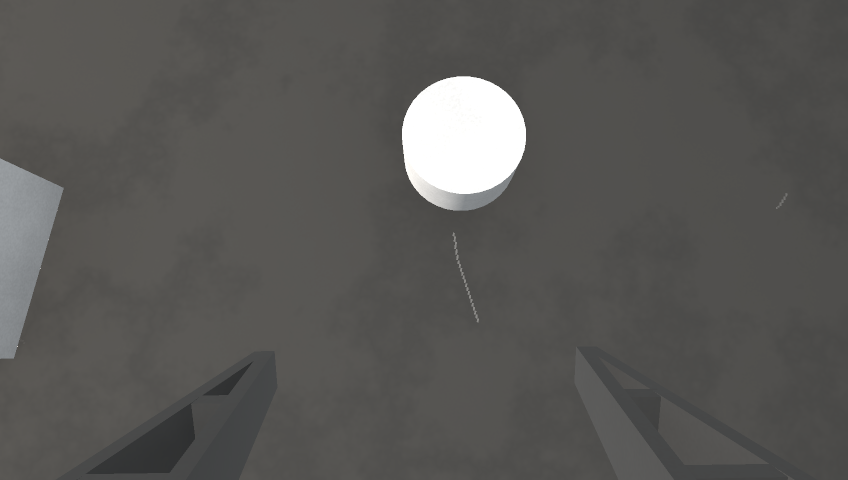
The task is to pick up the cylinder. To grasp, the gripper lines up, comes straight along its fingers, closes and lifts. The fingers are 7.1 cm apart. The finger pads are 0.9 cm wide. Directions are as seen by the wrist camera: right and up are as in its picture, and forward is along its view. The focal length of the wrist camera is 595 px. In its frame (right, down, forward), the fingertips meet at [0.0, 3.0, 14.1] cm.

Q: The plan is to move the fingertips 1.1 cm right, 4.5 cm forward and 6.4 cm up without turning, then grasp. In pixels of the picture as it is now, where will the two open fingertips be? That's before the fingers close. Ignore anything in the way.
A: [348, 132] and [575, 128]

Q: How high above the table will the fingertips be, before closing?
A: 1.6 cm

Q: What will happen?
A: It's held firmly, and lifts cleanly.

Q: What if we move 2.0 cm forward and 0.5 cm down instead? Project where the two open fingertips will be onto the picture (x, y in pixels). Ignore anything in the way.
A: [294, 373] and [556, 369]

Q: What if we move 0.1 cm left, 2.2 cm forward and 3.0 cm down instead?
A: [291, 461] and [551, 458]

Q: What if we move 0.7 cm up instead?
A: [274, 338] and [573, 334]

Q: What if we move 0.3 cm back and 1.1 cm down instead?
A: [273, 419] and [578, 415]

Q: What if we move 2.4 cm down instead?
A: [276, 468] and [575, 463]

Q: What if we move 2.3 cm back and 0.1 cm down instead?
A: [247, 400] and [604, 395]
